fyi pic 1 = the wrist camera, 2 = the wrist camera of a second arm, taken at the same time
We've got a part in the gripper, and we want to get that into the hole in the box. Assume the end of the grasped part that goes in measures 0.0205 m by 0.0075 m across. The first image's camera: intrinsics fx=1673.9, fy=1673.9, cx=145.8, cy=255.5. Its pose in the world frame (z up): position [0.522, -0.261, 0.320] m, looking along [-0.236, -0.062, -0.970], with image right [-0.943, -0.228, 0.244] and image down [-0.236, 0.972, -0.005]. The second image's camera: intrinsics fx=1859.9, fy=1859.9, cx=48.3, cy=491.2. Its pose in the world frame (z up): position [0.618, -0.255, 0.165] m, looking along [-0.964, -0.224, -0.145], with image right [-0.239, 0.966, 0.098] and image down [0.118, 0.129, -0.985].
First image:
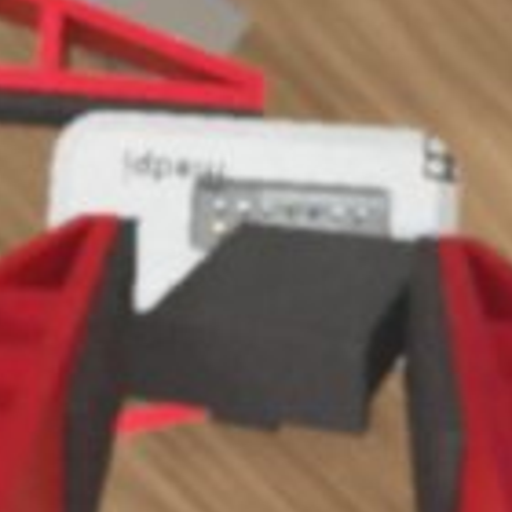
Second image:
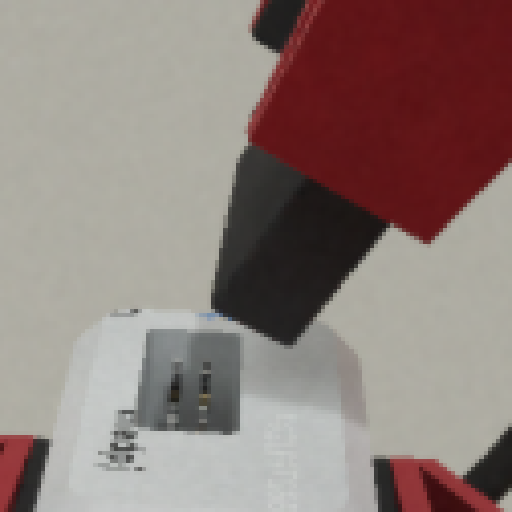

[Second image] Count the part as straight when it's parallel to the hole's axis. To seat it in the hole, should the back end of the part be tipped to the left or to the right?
left
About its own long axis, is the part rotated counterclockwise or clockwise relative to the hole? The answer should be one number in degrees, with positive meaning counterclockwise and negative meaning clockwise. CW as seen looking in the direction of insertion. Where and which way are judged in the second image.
0
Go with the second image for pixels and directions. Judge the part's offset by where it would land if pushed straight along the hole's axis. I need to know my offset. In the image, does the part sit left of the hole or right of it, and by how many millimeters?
Right of it, 5.2 mm
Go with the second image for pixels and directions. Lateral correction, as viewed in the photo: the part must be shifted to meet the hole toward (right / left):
Left
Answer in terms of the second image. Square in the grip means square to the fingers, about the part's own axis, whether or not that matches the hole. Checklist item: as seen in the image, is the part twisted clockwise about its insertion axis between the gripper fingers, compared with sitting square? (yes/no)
No
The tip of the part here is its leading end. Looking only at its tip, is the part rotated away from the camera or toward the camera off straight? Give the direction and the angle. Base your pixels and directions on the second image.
Away from the camera, 21°
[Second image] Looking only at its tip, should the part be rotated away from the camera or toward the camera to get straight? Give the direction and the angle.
Toward the camera, 21°
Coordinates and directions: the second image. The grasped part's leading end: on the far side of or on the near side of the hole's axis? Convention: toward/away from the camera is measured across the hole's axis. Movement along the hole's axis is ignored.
Far side
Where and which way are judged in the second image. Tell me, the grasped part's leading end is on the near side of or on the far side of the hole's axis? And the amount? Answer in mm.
Far side, 4.8 mm
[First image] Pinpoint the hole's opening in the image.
(290, 218)
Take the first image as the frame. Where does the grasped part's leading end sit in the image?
(336, 264)
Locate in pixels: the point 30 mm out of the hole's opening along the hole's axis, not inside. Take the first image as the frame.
(295, 183)
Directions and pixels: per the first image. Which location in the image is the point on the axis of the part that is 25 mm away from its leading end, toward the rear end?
(246, 368)
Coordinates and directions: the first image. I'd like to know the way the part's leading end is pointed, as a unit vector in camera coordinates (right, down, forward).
[0.41, -0.35, 0.84]
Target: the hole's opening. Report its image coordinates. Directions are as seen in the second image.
(190, 378)
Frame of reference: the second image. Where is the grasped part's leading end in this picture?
(262, 251)
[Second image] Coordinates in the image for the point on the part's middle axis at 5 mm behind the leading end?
(294, 209)
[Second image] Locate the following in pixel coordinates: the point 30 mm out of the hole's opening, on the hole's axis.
(210, 6)
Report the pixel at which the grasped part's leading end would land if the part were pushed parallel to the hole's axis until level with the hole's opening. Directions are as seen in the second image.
(254, 359)
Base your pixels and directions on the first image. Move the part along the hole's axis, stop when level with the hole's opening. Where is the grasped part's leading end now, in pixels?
(332, 271)
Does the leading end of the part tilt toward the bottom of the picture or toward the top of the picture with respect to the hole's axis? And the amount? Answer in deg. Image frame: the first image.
Up, 25°
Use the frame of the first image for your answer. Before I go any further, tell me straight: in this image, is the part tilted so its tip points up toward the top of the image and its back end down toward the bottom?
Yes
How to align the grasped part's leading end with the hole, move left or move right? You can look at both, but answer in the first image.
Left
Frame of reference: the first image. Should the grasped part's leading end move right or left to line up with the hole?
Left
